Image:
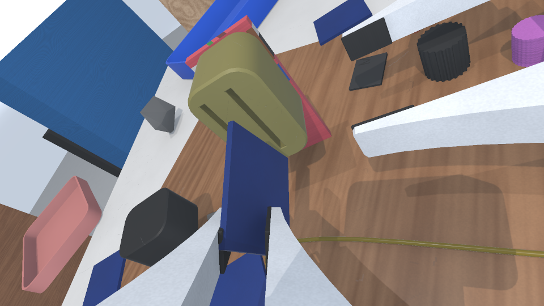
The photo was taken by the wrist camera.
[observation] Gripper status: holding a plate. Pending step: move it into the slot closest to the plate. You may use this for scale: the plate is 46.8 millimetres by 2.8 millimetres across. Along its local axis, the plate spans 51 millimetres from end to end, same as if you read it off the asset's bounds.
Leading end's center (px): (261,142)
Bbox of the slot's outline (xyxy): [225, 88, 285, 148]
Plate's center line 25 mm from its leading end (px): (260,192)
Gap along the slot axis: 11.5 mm
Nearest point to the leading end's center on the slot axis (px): (258,138)
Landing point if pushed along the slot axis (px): (261,125)
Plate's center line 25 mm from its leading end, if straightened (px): (262,184)

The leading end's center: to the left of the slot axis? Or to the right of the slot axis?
Right

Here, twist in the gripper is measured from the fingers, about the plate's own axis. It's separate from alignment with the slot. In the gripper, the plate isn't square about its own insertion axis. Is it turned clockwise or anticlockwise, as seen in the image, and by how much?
anticlockwise, 31°

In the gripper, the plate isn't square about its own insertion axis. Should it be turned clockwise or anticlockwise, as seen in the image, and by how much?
clockwise, 31°

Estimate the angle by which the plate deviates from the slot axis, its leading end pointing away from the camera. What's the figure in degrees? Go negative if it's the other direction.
-17

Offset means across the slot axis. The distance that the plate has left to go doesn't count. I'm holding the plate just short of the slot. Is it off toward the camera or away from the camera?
It's off away from the camera.

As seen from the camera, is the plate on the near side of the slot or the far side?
far
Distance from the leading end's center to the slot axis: 3.0 mm
